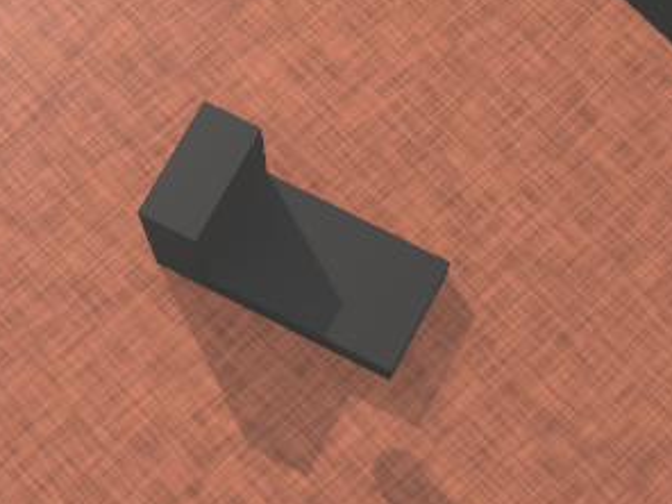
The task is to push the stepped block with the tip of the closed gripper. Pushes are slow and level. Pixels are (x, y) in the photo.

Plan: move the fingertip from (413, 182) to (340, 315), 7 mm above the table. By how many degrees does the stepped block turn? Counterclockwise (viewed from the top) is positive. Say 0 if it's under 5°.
-41

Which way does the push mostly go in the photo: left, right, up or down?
down
